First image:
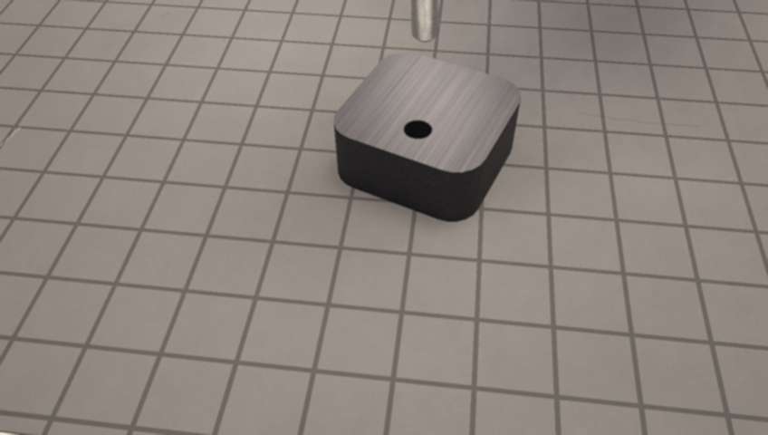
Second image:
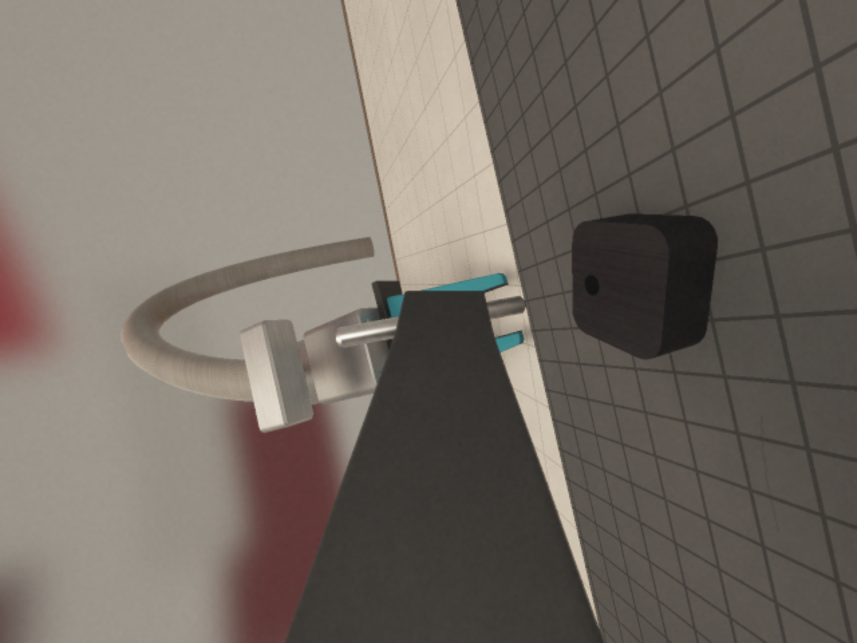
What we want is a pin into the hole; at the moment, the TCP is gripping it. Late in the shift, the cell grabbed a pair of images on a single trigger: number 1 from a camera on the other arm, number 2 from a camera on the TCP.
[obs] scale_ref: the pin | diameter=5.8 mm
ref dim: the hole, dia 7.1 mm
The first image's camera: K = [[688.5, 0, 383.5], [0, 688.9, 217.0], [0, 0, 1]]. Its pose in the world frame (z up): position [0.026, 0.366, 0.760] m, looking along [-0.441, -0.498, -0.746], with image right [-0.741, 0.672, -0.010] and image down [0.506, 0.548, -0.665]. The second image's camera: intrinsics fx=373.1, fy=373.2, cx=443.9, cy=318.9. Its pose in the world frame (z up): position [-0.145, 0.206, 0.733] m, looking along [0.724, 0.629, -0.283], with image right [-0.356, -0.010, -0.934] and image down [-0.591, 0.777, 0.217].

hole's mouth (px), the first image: (417, 129)
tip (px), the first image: (425, 37)
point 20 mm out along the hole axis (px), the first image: (420, 61)
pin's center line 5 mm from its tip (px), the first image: (424, 16)
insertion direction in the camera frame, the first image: [0.01, 0.67, 0.75]
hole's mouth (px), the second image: (591, 285)
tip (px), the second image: (522, 304)
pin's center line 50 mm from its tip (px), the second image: (365, 333)
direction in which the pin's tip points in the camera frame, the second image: [0.94, -0.17, 0.29]
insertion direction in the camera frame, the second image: [0.93, -0.22, 0.28]
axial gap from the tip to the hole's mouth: 26.5 mm
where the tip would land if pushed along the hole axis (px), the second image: (591, 288)
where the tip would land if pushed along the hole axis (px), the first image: (421, 130)
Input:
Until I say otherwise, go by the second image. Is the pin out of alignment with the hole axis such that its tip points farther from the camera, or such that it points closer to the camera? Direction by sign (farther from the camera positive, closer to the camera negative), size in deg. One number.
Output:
0.2
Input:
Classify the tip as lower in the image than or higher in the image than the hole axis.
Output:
lower
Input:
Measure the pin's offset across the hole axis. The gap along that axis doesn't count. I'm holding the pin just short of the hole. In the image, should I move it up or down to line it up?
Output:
up
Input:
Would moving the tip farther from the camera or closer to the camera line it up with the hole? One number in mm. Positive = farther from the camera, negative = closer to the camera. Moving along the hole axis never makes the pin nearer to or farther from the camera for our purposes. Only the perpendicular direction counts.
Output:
-0.4
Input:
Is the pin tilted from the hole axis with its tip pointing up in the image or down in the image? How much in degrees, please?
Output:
down, 2.5 deg
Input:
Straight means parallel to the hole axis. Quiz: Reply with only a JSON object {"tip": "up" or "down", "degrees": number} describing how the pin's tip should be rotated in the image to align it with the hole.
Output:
{"tip": "up", "degrees": 2.5}
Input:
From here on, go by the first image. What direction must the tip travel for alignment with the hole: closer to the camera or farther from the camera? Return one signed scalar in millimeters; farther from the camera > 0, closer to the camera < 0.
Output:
0.4
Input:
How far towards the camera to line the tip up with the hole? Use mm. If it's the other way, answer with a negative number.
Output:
-0.4
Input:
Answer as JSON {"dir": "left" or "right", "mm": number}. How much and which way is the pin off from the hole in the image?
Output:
{"dir": "right", "mm": 0.9}
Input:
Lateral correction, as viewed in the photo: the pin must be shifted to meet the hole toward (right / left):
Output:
Left
